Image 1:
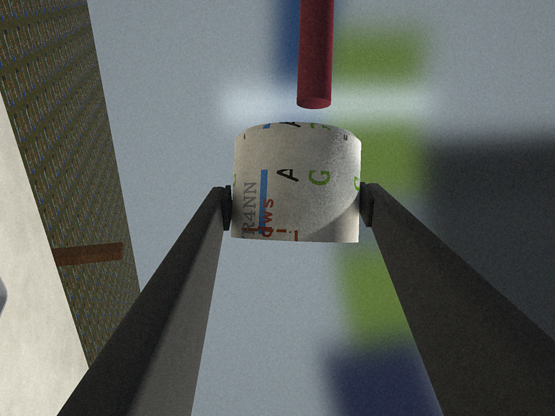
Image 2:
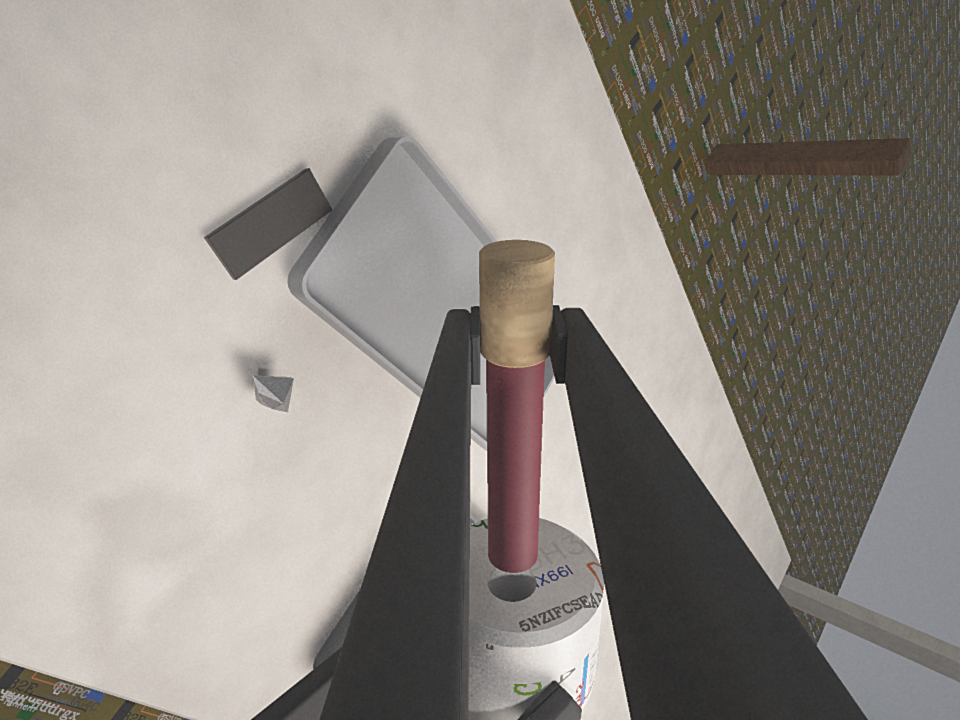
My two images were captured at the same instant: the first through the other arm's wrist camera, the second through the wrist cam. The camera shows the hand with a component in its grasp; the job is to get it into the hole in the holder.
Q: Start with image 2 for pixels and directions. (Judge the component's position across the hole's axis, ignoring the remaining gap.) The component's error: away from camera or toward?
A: Toward the camera.
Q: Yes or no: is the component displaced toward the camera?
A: Yes
